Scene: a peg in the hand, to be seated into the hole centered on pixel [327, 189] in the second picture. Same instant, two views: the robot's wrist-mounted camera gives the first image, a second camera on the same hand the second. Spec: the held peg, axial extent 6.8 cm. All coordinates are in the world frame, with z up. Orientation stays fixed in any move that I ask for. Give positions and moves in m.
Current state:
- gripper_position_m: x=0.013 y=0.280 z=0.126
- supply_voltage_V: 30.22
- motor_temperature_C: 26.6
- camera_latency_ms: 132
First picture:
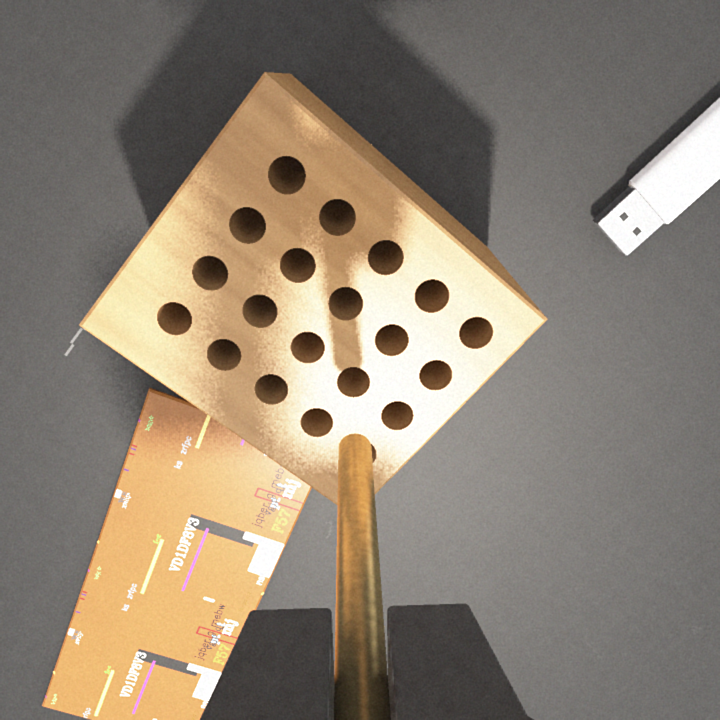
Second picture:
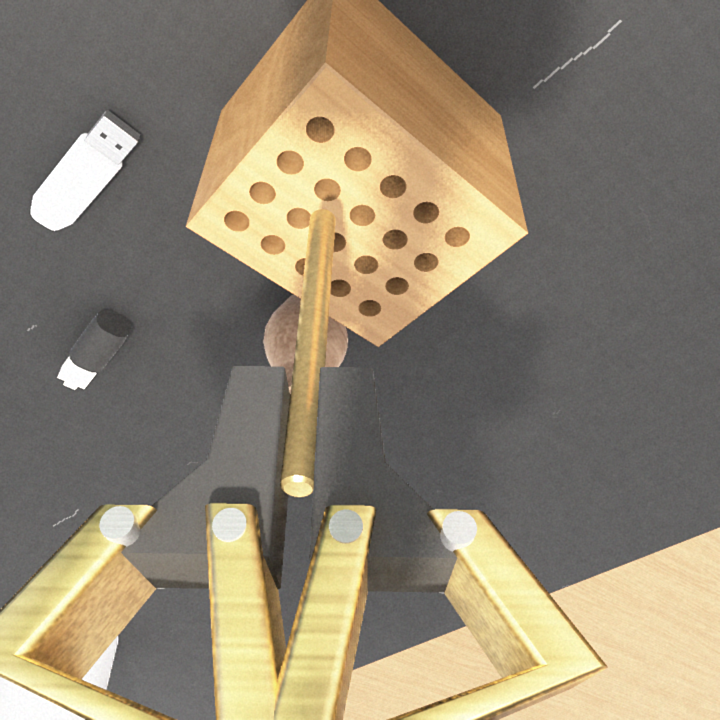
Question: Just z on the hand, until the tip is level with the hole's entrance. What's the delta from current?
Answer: x=0.000 y=0.000 z=-0.017
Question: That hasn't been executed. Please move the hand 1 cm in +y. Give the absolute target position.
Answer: x=0.013 y=0.290 z=0.126
